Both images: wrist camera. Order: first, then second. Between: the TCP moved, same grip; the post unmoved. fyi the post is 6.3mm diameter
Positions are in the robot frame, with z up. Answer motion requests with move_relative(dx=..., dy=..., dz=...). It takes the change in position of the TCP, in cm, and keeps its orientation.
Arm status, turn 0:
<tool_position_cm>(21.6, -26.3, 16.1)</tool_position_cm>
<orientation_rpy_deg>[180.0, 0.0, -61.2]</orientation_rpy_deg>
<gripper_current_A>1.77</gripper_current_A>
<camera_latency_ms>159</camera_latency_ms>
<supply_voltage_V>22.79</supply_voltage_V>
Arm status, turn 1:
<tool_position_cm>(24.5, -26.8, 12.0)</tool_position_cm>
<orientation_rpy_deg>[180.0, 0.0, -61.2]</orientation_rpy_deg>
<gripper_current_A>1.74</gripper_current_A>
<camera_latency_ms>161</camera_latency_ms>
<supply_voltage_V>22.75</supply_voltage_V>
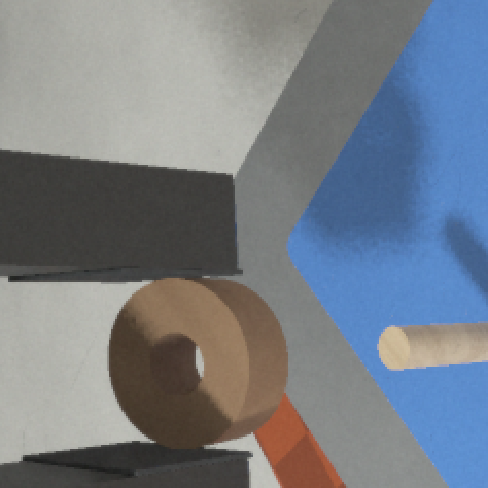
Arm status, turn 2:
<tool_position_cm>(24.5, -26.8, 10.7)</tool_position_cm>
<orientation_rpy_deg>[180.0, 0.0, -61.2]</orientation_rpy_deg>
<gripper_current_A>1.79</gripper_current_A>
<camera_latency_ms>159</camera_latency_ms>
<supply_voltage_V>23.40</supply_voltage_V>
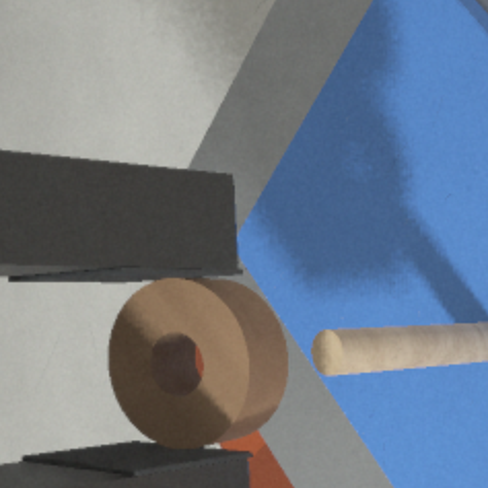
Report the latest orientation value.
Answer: [180.0, 0.0, -61.2]

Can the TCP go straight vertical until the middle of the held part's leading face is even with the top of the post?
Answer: move_relative(dx=0.0, dy=0.0, dz=-1.6)
